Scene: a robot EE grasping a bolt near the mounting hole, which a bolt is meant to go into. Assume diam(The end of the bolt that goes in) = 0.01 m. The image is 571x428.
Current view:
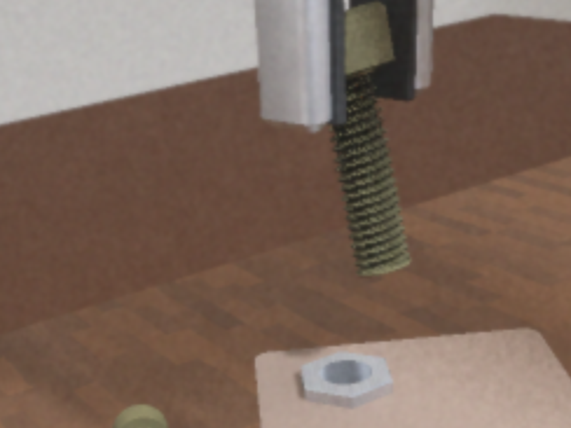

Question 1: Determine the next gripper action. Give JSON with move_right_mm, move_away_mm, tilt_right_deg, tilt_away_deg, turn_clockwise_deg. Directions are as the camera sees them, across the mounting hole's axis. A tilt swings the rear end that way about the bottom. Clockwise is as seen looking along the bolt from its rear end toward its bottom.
{"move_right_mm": -6.9, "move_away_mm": 2.2, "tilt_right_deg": 11, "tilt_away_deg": -10, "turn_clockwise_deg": 0}
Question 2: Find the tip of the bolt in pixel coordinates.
(383, 268)
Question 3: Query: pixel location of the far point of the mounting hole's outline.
(346, 360)
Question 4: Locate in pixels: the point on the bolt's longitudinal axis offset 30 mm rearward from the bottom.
(348, 85)
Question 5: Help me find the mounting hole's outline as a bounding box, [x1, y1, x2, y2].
[319, 360, 372, 384]
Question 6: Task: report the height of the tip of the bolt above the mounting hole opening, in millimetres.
21 mm
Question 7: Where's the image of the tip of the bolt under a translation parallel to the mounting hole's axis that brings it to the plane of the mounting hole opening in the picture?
(382, 376)
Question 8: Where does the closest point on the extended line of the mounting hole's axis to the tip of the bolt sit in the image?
(344, 266)
